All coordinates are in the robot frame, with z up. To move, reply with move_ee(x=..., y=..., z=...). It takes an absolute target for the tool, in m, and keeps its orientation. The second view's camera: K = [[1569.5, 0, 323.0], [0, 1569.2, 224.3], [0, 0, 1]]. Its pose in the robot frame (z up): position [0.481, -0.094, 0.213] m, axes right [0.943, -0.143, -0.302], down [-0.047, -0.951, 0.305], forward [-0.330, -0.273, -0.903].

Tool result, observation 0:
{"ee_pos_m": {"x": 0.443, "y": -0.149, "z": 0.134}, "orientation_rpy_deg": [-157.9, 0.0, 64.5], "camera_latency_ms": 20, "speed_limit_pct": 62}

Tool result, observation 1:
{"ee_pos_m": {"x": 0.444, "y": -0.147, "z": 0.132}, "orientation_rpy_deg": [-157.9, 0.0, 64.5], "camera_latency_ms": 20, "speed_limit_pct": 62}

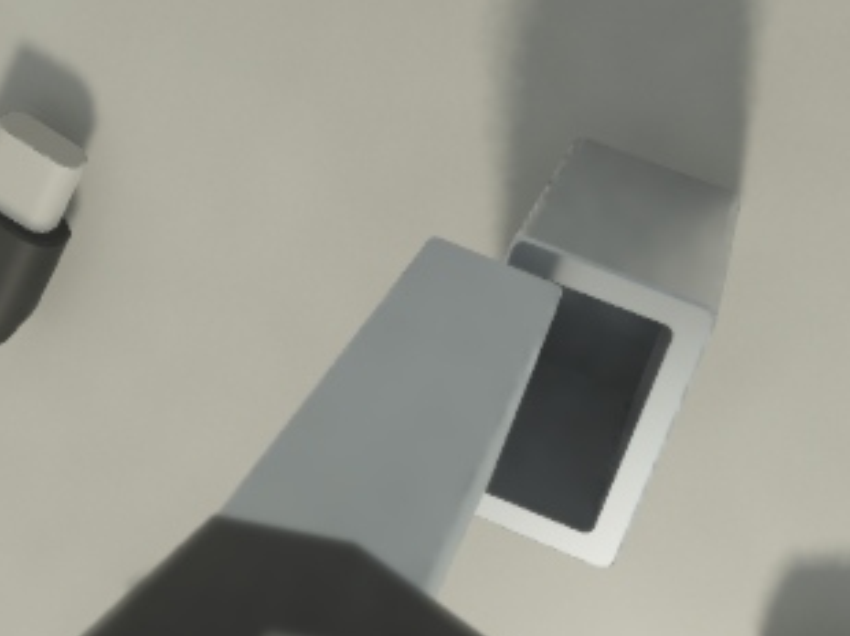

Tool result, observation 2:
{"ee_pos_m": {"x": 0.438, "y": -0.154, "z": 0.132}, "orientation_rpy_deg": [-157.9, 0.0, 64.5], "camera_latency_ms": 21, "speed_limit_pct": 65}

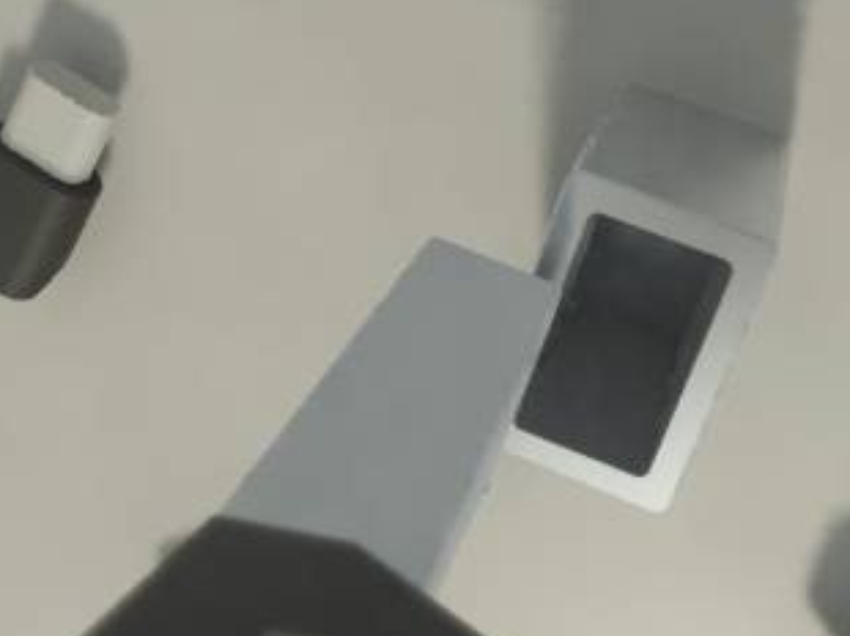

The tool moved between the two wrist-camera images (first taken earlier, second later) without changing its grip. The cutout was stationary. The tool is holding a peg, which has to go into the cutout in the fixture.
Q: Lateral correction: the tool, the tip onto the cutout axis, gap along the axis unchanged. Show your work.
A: Now at {"x": 0.438, "y": -0.154, "z": 0.132}
Move by {"x": 0.016, "y": 0.000, "z": 0.000}
x: 0.438 + 0.016 = 0.454
y: -0.154 + 0.000 = -0.154
z: 0.132 + 0.000 = 0.132
Final answer: move_ee(x=0.454, y=-0.154, z=0.132)
